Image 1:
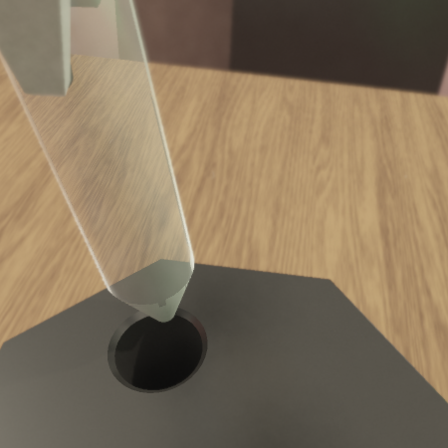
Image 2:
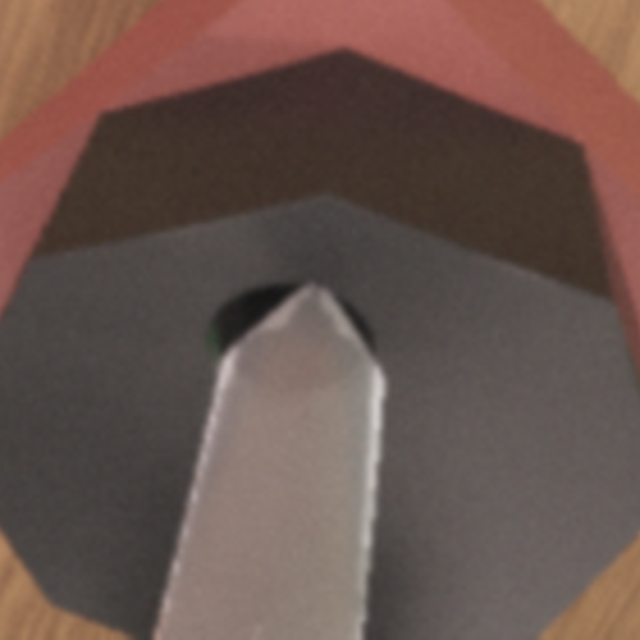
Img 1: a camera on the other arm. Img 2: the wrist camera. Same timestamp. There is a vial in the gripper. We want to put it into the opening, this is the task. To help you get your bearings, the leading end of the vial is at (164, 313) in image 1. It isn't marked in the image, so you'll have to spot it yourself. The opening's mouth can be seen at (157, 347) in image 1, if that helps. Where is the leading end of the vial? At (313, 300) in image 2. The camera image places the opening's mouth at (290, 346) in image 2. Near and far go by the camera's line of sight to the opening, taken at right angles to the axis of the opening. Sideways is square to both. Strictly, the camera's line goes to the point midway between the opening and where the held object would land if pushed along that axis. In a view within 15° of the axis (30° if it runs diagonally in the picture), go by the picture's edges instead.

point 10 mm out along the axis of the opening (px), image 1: (147, 323)
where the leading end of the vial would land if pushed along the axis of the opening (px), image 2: (313, 299)
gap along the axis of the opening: 0.2 mm
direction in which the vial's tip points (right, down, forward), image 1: [0.09, 0.55, 0.83]
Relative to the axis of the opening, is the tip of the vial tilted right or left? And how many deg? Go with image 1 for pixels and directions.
0°
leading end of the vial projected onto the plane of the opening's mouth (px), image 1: (164, 313)
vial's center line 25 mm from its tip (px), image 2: (295, 421)
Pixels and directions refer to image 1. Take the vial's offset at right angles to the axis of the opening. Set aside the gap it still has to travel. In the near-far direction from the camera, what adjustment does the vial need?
Move it nearer the camera.
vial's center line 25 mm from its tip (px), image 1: (140, 244)
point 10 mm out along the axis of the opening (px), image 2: (282, 392)
